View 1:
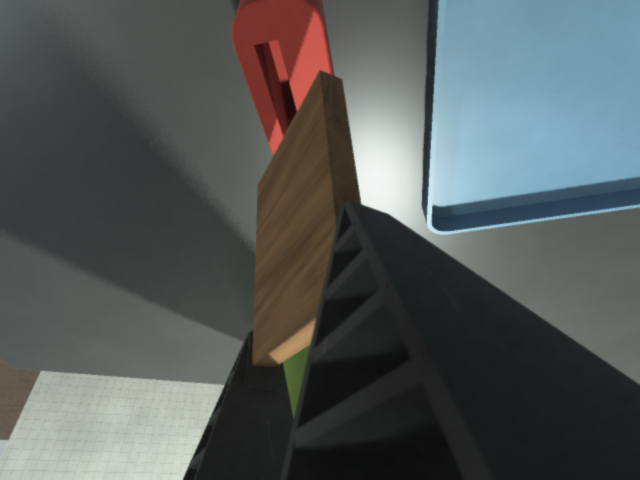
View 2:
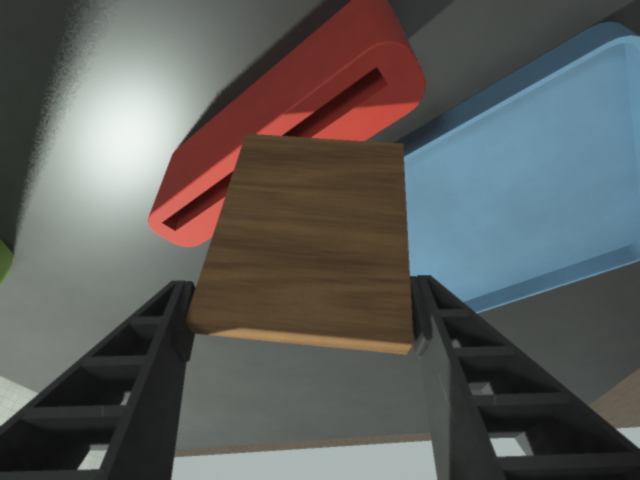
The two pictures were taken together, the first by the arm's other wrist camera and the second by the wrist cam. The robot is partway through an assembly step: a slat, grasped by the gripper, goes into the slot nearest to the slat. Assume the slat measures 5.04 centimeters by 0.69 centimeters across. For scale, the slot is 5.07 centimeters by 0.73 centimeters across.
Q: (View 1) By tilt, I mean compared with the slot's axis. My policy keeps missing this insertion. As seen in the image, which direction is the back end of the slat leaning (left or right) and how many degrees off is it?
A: Right, 3 degrees
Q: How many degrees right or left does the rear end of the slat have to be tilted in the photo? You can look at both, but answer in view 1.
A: 3° left.
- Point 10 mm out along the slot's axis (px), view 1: (287, 135)
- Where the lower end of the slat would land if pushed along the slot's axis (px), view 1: (294, 117)
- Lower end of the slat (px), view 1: (293, 139)
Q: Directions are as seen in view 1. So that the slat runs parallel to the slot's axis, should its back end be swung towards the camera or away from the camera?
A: Towards
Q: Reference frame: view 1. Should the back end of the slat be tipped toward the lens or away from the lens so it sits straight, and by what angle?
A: Toward the lens, 9°
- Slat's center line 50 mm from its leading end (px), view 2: (305, 281)
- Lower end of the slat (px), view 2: (323, 146)
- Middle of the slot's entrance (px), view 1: (288, 119)
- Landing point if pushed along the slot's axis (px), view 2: (322, 125)
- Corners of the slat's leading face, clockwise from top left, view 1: (319, 69), (342, 78), (275, 188), (257, 184)
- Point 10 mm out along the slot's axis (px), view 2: (319, 137)
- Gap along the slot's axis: 12.6 mm
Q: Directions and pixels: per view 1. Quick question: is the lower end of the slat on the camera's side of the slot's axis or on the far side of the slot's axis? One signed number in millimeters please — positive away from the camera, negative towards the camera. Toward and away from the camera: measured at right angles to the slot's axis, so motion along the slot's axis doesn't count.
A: -0.5
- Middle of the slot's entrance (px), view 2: (318, 121)
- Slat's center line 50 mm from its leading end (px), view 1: (299, 281)
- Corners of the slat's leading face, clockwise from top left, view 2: (245, 133), (403, 143), (399, 159), (249, 149)
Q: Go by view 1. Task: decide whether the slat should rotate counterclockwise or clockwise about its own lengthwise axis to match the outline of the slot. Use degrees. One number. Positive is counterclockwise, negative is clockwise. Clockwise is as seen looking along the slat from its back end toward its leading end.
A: +38
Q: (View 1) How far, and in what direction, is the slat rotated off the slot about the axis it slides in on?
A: 38 degrees clockwise
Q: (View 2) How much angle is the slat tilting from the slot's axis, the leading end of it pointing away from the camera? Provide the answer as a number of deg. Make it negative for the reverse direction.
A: -5
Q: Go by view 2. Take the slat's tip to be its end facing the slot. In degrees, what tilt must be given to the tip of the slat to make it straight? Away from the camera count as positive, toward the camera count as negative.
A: +5°
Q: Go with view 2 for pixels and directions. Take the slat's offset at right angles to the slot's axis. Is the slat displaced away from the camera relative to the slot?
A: Yes
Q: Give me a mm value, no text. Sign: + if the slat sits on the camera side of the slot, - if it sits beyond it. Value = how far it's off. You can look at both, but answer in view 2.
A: -1.7
